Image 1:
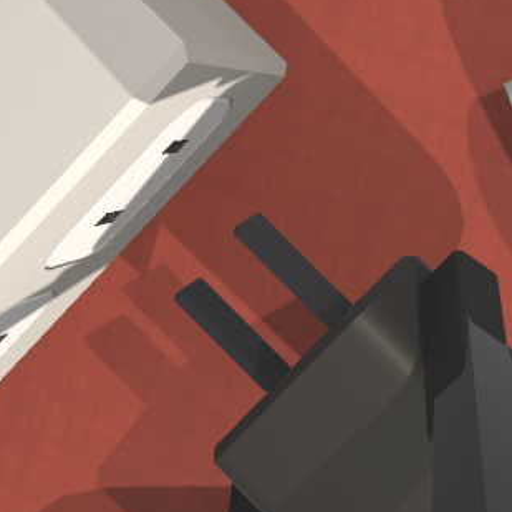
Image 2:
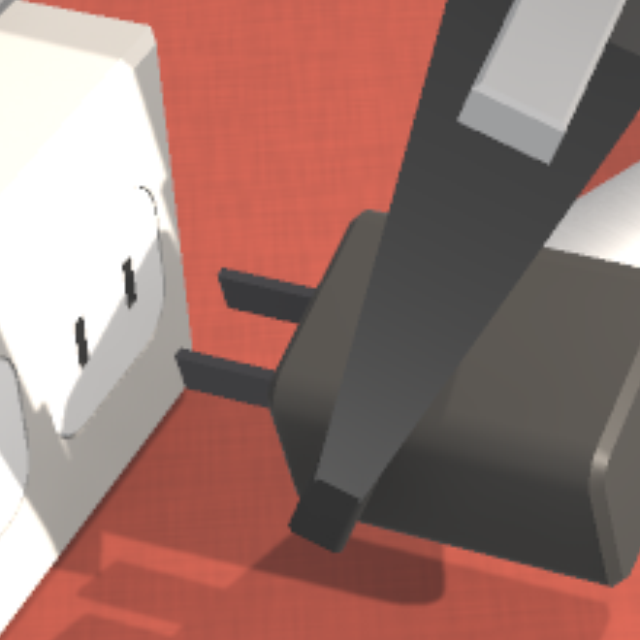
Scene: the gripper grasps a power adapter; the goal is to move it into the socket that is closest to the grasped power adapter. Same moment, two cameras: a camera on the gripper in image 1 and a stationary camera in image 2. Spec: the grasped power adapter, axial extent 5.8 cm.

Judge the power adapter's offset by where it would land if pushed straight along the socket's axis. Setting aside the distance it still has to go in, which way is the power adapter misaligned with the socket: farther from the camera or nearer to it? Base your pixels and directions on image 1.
Nearer
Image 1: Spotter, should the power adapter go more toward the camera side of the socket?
No
